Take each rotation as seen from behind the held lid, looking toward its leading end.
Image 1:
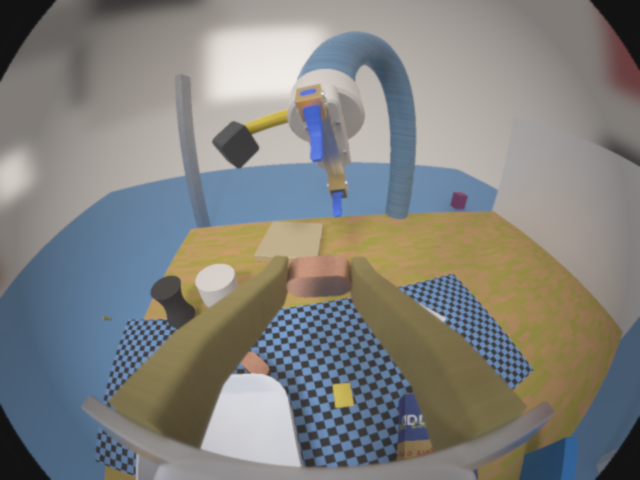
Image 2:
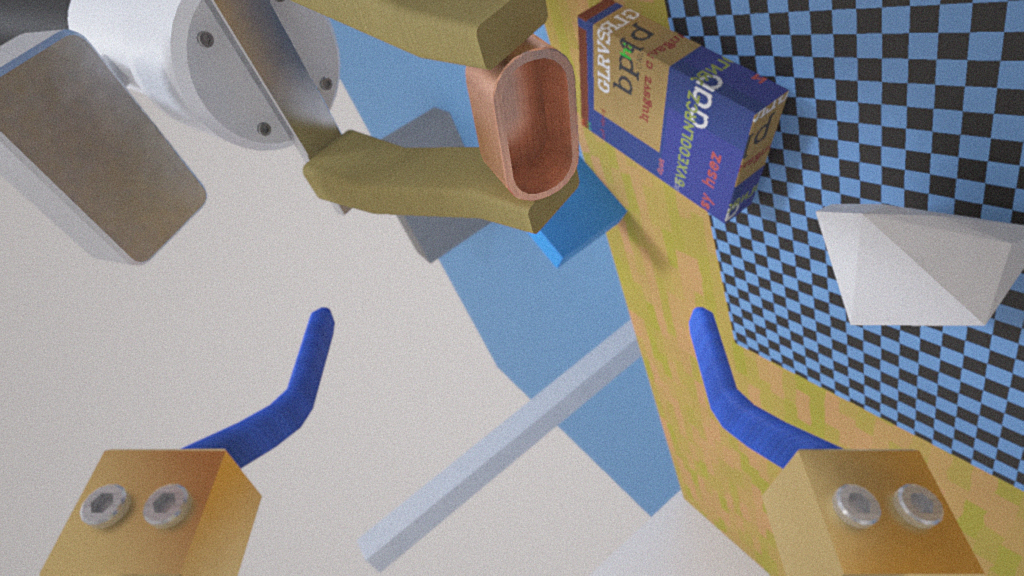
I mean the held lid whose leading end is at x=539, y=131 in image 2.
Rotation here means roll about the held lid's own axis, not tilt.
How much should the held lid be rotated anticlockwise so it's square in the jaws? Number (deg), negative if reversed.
-7
